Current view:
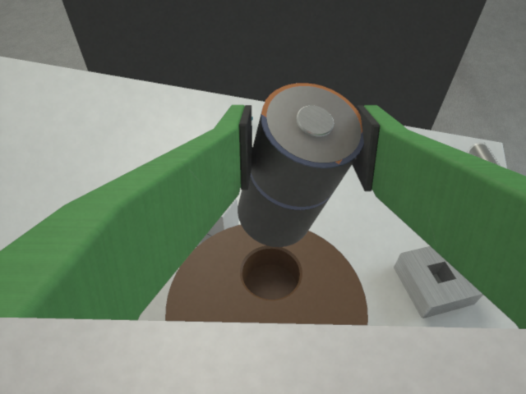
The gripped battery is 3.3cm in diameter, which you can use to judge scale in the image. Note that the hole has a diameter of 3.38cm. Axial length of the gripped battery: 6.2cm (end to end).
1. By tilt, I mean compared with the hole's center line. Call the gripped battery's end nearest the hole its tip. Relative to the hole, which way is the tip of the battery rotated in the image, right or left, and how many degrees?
Left, 10 degrees

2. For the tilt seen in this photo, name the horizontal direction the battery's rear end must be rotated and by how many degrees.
Left, 10°

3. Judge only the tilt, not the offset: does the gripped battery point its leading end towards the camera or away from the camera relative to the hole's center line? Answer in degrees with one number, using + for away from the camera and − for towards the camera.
10

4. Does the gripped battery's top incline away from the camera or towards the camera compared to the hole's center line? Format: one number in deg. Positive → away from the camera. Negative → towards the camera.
-10

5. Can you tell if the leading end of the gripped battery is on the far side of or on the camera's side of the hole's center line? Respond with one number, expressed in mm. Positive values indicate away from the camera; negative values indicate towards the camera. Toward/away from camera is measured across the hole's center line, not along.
-9.2

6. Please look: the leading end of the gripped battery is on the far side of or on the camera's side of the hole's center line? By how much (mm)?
Camera's side, 9.2 mm

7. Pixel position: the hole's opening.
(271, 271)

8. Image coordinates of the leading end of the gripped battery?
(274, 212)

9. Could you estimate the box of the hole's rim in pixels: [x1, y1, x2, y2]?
[242, 247, 299, 298]

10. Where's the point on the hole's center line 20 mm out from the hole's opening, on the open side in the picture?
(272, 253)

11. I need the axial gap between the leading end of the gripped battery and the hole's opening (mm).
67.3 mm

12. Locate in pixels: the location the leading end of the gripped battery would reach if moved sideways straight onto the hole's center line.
(274, 196)
